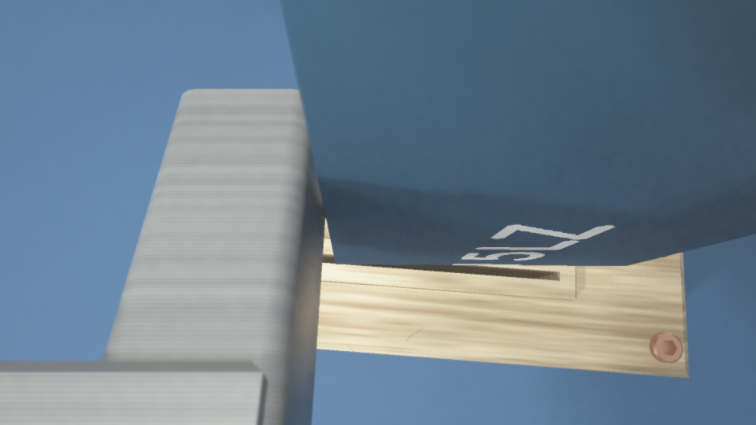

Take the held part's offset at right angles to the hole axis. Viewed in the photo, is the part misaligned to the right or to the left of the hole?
Right

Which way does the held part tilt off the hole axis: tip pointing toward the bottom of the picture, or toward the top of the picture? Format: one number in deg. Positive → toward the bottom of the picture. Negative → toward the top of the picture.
1

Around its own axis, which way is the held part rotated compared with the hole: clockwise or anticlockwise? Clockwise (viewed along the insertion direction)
Anticlockwise

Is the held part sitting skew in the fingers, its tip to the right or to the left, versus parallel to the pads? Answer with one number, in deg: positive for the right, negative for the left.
-3

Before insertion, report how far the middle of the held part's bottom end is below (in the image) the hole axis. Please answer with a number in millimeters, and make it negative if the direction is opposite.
0.3

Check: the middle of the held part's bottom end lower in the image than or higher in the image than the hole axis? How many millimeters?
0.3 mm lower

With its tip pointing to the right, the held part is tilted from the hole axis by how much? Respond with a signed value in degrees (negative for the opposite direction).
-3

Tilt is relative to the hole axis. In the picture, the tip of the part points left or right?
left
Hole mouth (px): (420, 265)
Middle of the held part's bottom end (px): (482, 262)
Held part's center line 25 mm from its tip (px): (527, 238)
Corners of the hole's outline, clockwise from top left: (285, 250), (557, 271), (557, 280), (284, 259)
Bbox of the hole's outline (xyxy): [284, 250, 557, 280]
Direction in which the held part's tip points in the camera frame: [-0.05, 0.23, 0.97]
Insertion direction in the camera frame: [0.00, 0.21, 0.98]

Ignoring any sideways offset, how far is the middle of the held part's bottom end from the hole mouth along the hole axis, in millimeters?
Hard to tell from nearly end-on: roughly 4 to 15 mm. A look from the side would settle it.
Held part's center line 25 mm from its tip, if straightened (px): (518, 241)
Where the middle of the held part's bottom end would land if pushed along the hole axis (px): (475, 267)
